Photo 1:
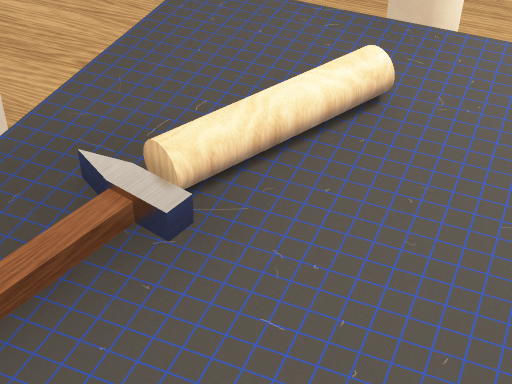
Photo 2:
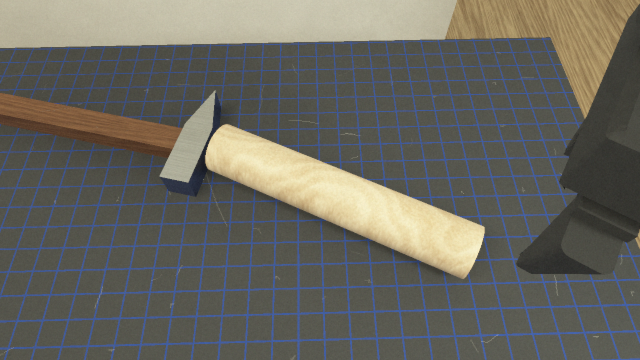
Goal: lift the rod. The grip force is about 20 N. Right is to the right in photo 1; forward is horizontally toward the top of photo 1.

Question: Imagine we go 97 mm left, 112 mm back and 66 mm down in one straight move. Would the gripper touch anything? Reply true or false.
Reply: false
